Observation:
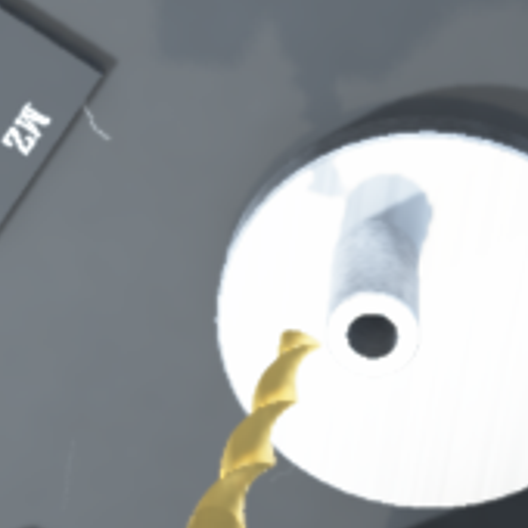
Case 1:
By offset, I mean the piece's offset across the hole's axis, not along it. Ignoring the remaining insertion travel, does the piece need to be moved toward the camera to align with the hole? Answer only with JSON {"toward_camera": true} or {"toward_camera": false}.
{"toward_camera": false}
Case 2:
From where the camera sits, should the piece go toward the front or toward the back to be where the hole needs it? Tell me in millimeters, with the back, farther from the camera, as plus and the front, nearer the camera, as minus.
+0.9 mm
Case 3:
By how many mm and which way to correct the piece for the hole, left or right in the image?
8.0 mm right
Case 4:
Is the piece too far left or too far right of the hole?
left
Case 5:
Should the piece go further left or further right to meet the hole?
right
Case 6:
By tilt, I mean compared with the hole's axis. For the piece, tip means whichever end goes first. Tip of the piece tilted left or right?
Right
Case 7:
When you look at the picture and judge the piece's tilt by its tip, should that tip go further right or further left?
The tip should go further left.
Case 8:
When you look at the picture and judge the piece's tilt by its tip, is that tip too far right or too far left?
The tip is too far right.
